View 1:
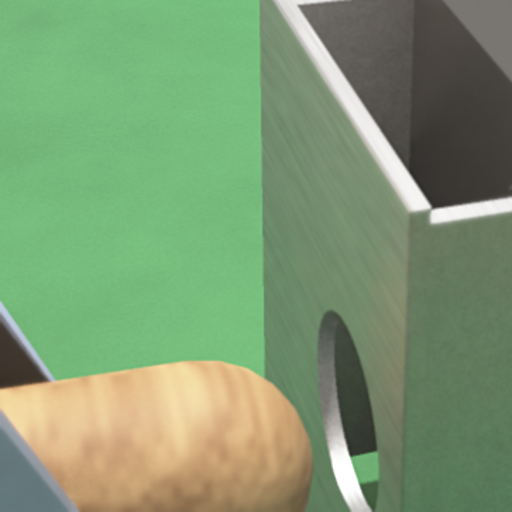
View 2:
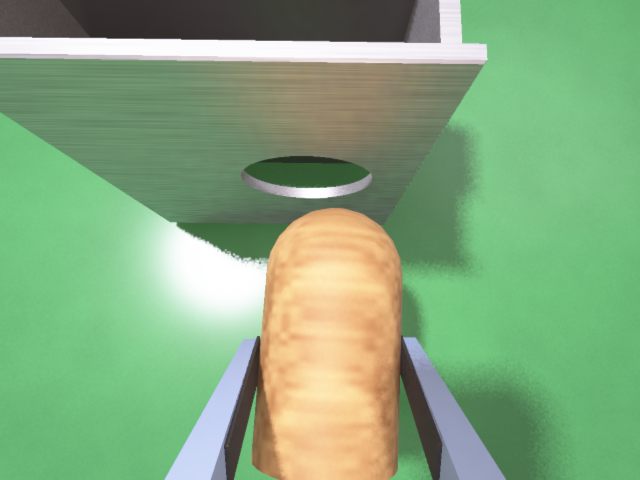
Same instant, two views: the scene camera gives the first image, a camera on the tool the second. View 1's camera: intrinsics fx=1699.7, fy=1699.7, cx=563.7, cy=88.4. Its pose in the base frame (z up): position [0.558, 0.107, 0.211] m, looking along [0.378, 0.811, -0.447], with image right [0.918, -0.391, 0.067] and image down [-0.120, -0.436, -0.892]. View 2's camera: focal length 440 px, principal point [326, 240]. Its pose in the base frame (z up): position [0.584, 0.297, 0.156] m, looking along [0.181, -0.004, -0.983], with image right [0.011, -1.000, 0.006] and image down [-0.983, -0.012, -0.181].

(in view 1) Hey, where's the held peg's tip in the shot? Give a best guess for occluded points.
[308, 454]
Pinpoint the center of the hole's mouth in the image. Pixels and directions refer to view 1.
[346, 415]
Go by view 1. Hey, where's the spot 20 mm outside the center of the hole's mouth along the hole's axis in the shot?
[210, 442]
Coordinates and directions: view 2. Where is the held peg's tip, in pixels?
[337, 211]
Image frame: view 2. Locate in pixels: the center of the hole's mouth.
[307, 179]
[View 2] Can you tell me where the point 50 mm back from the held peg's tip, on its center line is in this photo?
[325, 435]
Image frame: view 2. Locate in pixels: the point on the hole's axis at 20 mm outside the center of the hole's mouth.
[305, 262]
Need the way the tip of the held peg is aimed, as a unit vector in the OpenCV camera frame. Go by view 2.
[0.06, -0.98, 0.18]
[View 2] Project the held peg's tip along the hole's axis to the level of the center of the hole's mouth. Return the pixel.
[337, 179]
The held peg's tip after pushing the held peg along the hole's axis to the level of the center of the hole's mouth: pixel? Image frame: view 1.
[361, 443]
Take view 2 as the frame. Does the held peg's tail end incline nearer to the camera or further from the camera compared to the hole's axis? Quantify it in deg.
0°
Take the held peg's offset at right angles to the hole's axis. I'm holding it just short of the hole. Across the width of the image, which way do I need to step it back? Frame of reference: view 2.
To the left.
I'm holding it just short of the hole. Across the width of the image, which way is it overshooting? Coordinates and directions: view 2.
To the right.
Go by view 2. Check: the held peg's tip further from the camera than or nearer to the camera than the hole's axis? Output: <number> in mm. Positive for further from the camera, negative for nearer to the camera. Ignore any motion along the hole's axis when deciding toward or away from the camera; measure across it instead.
-0.6
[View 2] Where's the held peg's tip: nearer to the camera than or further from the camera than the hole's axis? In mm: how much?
Nearer, 0.6 mm
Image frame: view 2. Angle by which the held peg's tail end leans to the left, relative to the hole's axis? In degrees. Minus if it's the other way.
3
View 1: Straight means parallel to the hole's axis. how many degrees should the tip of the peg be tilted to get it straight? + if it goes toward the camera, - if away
-2°
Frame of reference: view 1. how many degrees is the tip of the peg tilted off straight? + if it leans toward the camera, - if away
+2°
